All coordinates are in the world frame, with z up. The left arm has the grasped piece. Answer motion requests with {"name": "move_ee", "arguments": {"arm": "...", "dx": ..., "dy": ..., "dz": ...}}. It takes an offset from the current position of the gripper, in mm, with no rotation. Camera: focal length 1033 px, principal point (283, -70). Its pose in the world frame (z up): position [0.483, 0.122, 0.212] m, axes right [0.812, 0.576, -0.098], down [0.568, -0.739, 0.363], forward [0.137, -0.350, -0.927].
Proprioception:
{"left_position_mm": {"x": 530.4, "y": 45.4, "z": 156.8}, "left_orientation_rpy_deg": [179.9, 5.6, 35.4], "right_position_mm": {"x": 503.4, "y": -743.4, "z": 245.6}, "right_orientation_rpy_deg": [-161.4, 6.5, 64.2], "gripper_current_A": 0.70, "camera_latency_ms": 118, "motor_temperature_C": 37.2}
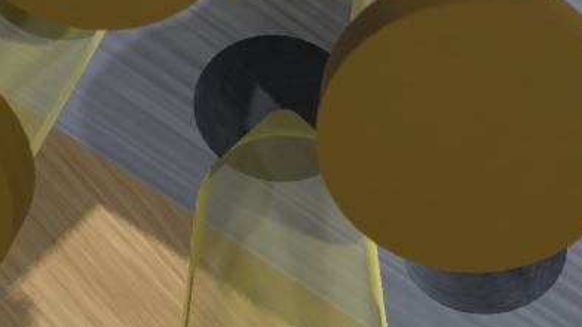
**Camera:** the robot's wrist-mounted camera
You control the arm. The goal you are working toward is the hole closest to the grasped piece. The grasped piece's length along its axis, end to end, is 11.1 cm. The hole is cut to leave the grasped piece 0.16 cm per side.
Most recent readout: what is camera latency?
118 ms
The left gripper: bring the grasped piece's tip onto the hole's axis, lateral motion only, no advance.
{"name": "move_ee", "arguments": {"arm": "left", "dx": -1.3, "dy": -0.8, "dz": 0.0}}
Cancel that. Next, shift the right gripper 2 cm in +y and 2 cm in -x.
{"name": "move_ee", "arguments": {"arm": "right", "dx": -20.0, "dy": 20.0, "dz": 0.0}}
